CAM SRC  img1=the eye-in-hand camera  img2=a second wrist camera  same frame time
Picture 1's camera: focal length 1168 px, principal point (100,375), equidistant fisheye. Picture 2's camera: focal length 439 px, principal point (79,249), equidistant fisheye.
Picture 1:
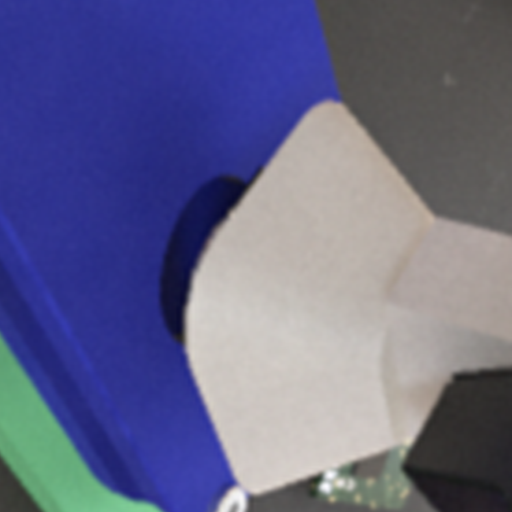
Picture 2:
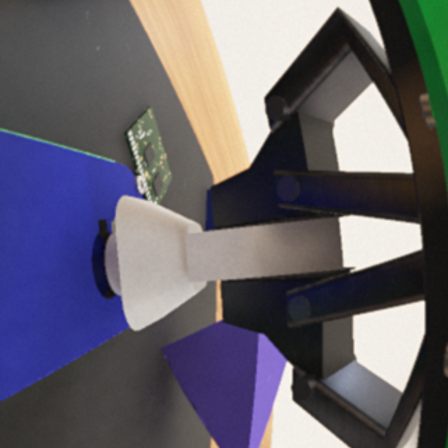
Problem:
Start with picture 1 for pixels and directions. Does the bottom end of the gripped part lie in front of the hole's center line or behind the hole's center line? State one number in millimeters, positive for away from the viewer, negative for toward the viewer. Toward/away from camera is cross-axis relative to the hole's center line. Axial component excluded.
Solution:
2.1
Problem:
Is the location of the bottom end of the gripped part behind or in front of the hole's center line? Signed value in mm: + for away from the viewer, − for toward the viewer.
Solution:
2.1
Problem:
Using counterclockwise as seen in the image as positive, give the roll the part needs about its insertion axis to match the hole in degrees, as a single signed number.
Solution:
2
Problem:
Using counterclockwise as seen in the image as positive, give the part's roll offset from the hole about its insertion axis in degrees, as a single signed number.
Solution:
-2
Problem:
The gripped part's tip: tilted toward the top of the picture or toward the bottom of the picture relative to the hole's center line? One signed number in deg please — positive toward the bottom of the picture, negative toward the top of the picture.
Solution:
0
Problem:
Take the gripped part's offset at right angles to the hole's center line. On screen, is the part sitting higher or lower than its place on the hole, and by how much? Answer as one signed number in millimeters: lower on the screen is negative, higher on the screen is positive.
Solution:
-1.6 mm
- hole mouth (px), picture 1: (212,261)
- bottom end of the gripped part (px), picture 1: (233,284)
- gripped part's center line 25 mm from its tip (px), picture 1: (476,359)
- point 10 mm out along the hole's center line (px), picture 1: (304,288)
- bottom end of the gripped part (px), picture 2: (118,263)
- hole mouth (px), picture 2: (107,264)
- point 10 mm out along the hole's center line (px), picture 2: (146,261)
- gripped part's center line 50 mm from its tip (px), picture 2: (328,243)
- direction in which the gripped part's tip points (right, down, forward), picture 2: [-0.88, 0.10, 0.47]
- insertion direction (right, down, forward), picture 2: [-0.88, 0.10, 0.47]
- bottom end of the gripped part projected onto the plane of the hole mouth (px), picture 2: (112,264)
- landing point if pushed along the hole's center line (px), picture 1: (218,280)
